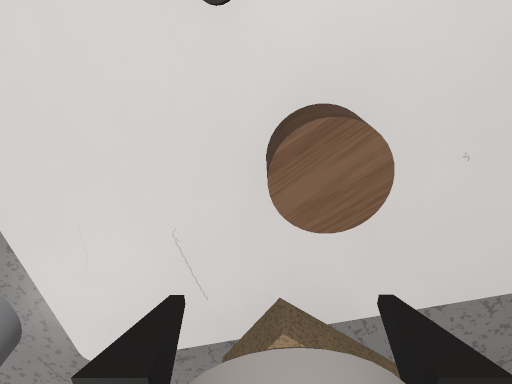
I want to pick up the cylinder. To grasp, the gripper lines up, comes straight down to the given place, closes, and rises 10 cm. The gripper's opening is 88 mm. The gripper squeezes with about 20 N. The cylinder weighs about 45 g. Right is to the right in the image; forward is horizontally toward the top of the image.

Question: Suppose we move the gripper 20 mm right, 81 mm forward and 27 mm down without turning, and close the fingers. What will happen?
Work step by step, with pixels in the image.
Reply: Open fingertips: (226, 109) and (432, 107)
Their height above the table: 23 mm
Way in: clear.
The fingers overlap it by 8 mm from their tips.
They only catch its edge, so the first finger pushes it aside.
Answer: A finger catches its edge, and pushes it aside.

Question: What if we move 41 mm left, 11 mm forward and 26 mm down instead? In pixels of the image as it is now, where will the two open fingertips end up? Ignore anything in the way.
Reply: (112, 247) and (284, 246)

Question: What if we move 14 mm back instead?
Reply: (187, 322) and (373, 322)

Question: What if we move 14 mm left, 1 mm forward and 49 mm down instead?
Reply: (176, 238) and (326, 237)

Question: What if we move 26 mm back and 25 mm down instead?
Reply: (197, 303) and (356, 303)
